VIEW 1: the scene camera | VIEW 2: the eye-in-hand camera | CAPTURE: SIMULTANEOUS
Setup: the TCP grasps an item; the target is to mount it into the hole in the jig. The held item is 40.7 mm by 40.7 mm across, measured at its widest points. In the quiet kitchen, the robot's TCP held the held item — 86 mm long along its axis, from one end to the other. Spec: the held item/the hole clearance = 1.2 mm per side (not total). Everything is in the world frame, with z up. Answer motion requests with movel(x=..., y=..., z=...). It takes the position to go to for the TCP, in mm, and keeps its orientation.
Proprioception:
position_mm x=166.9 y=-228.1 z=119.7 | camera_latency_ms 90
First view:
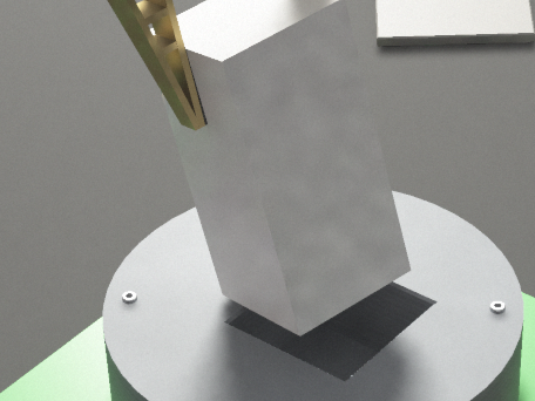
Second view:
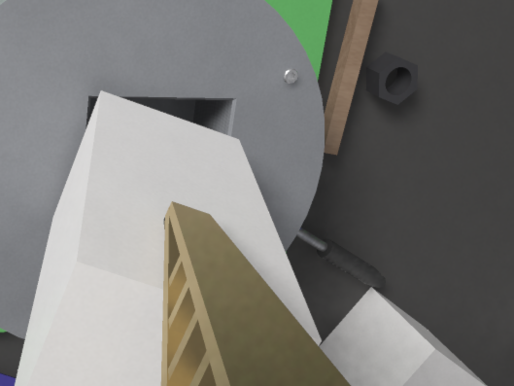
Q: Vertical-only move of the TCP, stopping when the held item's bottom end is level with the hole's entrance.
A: movel(x=166.9, y=-228.1, z=111.9)
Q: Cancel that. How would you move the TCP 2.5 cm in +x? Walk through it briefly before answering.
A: Now at x=166.9 y=-228.1 z=119.7
Move by x=25.0 y=0.0 z=0.0
x: 166.9 + 25.0 = 191.9
y: -228.1 + 0.0 = -228.1
z: 119.7 + 0.0 = 119.7
Answer: movel(x=191.9, y=-228.1, z=119.7)
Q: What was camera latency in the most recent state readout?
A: 90 ms
